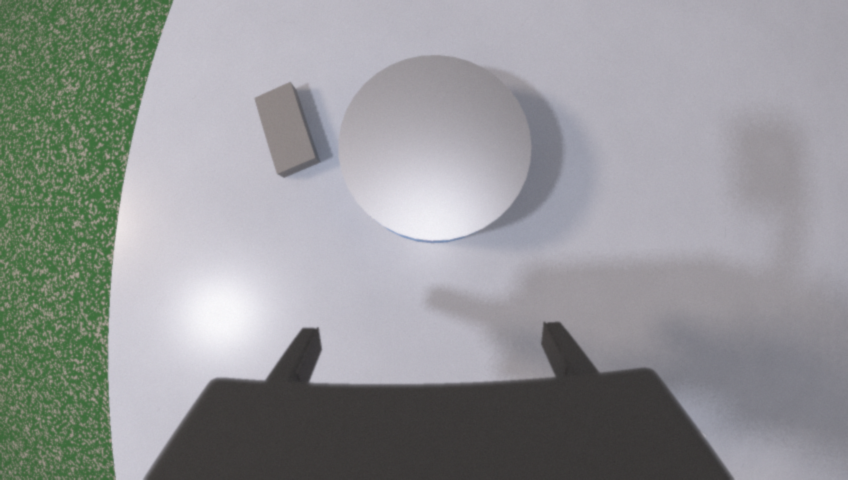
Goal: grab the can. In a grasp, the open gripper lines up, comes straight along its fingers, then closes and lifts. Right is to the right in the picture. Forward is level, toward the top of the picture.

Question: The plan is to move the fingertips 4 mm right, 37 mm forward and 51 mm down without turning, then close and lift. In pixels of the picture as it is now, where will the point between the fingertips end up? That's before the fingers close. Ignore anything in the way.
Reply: (440, 240)

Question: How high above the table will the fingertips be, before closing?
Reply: 14 mm

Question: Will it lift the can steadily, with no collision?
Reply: No

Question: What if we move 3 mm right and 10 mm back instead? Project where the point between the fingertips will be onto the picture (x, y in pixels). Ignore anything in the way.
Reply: (440, 364)

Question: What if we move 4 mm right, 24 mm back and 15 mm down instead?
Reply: (441, 389)

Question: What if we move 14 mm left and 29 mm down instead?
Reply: (397, 325)

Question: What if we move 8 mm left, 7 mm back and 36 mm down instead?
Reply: (413, 339)
